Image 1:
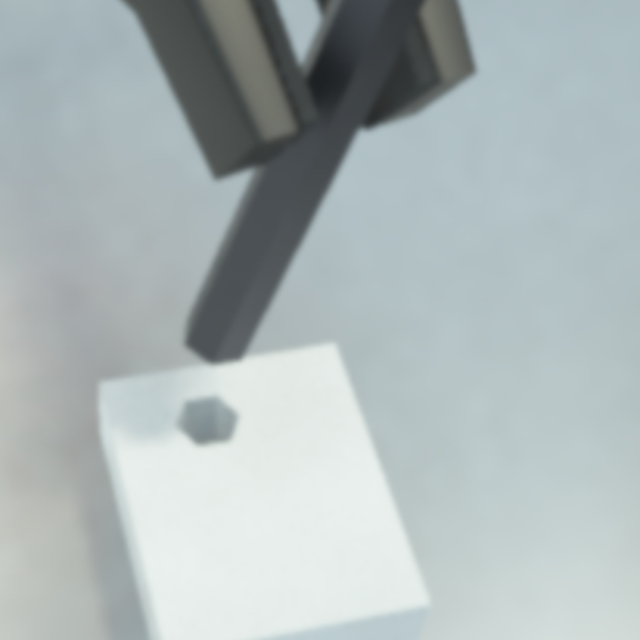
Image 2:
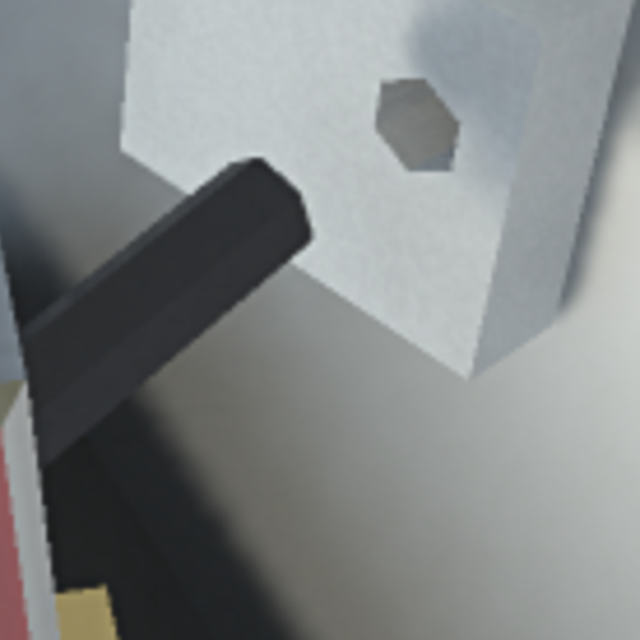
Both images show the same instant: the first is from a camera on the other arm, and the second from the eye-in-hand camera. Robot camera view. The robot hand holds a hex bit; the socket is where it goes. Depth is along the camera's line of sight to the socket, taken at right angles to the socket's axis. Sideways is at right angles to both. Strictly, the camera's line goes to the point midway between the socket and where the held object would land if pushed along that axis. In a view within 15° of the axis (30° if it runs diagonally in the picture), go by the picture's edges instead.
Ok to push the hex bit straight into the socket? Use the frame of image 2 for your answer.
Not yet. Tilt the hex bit's rear end 10 deg toward the top of the picture and 13 deg nearer to the camera, pivoting on its leading end. Turn it 12 deg clockwise, as seen from its rear end. Then push it straight in.

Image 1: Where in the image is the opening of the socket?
x=207, y=420

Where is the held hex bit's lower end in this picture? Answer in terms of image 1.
x=212, y=343

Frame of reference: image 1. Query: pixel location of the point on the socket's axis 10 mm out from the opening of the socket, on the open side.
x=210, y=374

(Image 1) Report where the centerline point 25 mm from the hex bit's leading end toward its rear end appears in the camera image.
x=283, y=195

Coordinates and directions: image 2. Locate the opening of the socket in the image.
x=415, y=125

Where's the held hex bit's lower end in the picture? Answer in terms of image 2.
x=276, y=197

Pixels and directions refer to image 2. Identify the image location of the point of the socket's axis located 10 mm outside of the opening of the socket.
x=332, y=169

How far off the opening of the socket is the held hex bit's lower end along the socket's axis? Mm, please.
16 mm

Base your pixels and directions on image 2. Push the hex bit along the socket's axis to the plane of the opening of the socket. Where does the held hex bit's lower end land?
x=415, y=124

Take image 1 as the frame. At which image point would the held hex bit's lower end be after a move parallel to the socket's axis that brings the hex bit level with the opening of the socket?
x=207, y=421
